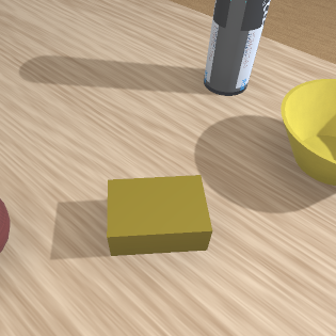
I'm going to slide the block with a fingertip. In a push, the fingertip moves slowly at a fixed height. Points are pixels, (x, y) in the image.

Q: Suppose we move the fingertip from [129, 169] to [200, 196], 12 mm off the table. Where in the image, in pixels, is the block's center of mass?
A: [156, 214]

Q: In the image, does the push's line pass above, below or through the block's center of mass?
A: Above it

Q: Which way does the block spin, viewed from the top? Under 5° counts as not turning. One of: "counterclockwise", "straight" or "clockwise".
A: clockwise
